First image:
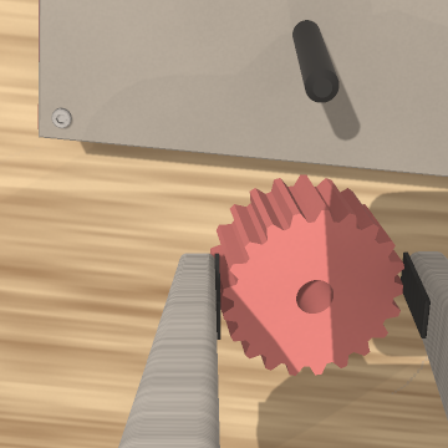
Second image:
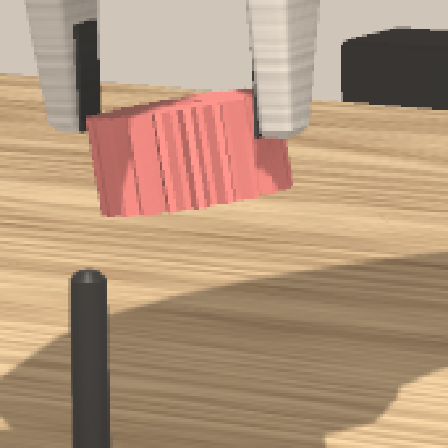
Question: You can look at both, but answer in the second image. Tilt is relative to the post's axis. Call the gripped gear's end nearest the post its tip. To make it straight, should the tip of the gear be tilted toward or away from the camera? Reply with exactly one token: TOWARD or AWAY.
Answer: AWAY
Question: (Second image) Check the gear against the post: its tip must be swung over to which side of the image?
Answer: Left
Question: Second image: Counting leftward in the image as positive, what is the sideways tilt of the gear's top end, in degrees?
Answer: 8°
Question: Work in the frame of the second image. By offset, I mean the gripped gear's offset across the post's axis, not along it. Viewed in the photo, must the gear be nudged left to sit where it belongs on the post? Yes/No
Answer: Yes
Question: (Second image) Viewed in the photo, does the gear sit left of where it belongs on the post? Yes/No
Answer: No
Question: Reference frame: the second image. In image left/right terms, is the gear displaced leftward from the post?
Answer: No
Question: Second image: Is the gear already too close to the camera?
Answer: No
